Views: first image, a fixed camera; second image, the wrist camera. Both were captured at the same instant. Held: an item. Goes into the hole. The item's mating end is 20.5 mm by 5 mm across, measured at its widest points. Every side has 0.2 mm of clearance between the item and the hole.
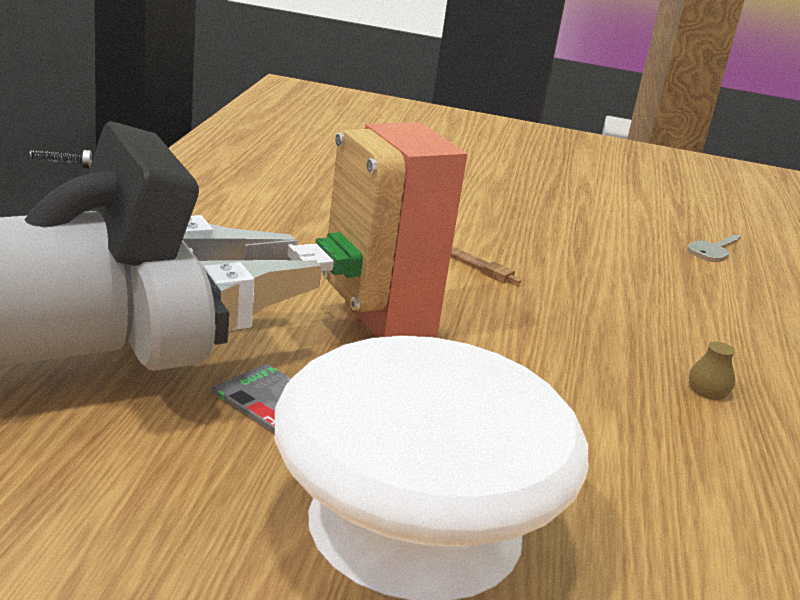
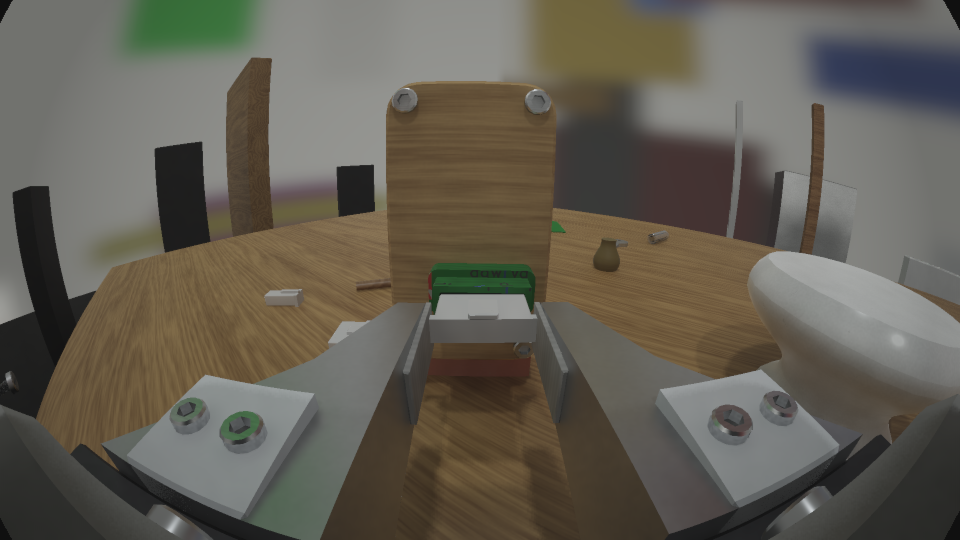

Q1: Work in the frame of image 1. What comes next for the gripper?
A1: It's lined up and straight, so slide it straight in.
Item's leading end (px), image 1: (324, 256)
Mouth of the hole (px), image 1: (324, 256)
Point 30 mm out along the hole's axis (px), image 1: (265, 262)
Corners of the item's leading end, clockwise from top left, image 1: (316, 243), (334, 260), (333, 270), (315, 252)
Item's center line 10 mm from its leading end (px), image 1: (305, 258)
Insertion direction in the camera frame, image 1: [0.88, -0.11, 0.46]
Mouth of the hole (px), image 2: (482, 303)
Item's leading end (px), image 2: (482, 303)
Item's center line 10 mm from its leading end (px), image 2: (482, 322)
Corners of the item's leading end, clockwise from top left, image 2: (439, 294), (524, 293), (523, 312), (440, 312)
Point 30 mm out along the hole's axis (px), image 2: (485, 375)
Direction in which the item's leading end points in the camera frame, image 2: [0.00, -0.31, 0.95]
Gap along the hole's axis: 0.2 mm
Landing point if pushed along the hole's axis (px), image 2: (482, 303)
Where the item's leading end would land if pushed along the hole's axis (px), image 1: (324, 256)
